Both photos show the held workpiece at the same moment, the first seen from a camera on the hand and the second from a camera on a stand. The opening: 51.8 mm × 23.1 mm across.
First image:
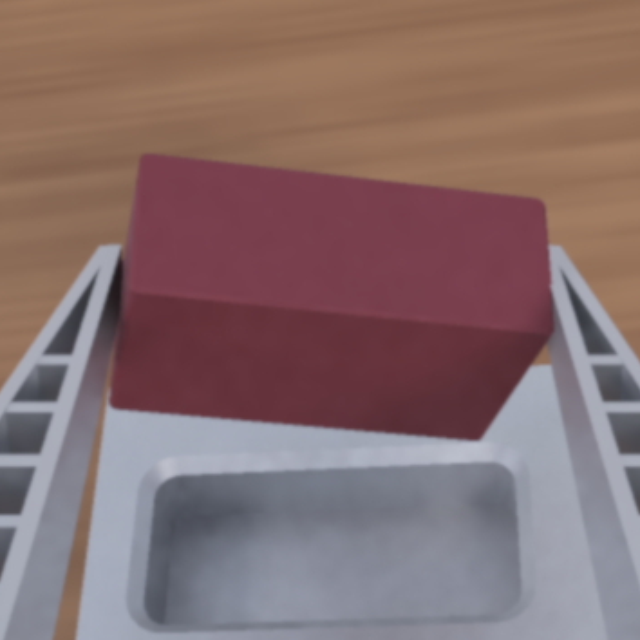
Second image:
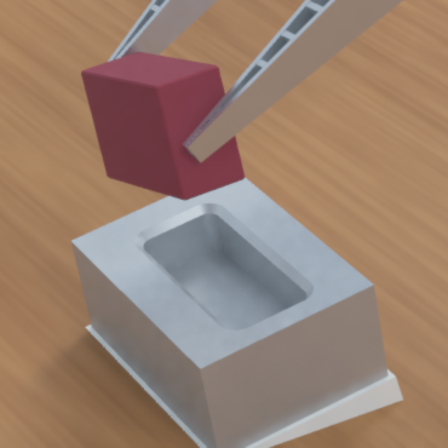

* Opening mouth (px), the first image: (329, 535)
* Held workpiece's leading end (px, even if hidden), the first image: (299, 362)
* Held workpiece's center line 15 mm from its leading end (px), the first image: (322, 304)
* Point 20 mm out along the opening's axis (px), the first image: (309, 463)
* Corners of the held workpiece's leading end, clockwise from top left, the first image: (122, 286), (472, 321), (478, 439), (111, 407)
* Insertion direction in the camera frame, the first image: [0.13, 0.61, 0.78]
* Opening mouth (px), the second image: (221, 264)
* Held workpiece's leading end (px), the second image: (174, 178)
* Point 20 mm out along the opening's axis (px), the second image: (209, 201)
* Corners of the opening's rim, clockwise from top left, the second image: (137, 238), (210, 204), (311, 291), (233, 329)
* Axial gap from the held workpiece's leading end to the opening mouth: 31.1 mm
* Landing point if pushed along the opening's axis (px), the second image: (194, 276)
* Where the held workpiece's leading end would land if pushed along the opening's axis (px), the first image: (331, 483)
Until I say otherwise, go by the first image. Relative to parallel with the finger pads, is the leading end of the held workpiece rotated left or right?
Left
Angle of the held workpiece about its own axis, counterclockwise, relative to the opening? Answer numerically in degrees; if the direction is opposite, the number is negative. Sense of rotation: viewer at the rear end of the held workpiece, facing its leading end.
1.3
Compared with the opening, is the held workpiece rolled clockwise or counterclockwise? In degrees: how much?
Counterclockwise, 1.3°
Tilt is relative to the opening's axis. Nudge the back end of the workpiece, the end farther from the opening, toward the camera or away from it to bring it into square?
Away from it
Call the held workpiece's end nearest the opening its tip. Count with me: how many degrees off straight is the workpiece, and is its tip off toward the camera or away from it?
10.3 degrees, away from the camera.
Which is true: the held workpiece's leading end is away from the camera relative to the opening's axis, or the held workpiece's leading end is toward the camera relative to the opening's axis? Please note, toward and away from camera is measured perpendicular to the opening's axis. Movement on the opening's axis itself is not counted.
Away
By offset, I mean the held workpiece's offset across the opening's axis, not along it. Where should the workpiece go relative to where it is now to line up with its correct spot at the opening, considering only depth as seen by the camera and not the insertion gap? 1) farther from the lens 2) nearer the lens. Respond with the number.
2
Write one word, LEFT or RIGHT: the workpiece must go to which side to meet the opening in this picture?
LEFT
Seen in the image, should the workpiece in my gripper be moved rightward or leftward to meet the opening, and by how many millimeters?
Leftward, 2.1 mm
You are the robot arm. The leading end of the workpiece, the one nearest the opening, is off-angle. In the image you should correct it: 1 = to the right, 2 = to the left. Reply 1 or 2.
1
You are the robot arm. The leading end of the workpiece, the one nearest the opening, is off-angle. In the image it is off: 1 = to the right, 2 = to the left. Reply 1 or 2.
2
